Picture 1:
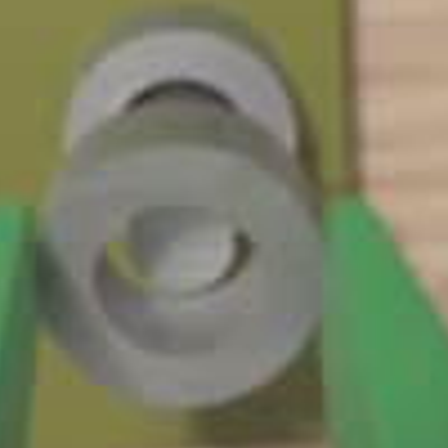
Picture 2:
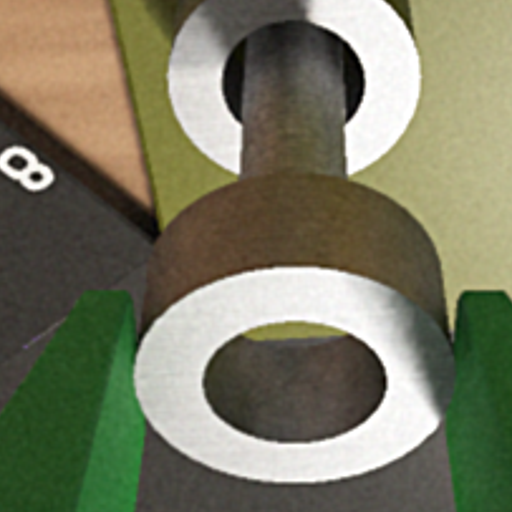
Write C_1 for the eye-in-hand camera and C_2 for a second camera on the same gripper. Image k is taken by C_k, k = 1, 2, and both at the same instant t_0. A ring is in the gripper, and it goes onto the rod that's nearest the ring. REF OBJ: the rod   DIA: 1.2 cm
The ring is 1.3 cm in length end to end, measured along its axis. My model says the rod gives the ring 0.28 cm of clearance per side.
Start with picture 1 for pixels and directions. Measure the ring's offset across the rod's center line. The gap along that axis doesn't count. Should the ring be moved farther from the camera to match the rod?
Yes
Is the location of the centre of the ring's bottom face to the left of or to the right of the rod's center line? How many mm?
0.1 mm left
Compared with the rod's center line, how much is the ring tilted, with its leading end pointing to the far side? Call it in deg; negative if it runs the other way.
0
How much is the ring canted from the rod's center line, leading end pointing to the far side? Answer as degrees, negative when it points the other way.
0
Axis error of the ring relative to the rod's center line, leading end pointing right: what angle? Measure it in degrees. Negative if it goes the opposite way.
0
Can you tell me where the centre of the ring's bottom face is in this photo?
(179, 227)
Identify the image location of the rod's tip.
(180, 245)
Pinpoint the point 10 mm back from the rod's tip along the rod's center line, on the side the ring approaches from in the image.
(180, 285)
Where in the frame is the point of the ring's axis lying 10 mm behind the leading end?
(179, 267)
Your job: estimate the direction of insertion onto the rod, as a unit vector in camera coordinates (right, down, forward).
[0.00, -0.47, 0.88]
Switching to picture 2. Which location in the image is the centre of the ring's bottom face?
(294, 288)
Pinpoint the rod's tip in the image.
(293, 260)
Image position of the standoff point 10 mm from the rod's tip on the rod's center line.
(293, 331)
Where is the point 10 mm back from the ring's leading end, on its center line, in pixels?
(295, 360)
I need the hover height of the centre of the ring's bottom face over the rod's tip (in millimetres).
1.2
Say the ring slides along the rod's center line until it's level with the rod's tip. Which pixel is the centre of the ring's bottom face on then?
(294, 280)
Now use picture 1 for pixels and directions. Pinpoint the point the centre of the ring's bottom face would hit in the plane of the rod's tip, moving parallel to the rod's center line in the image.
(179, 223)
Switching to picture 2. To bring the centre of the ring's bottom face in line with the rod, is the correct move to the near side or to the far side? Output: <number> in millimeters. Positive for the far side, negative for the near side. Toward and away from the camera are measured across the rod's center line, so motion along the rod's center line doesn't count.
-2.7
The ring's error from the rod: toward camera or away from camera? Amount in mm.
Away from camera, 2.7 mm.
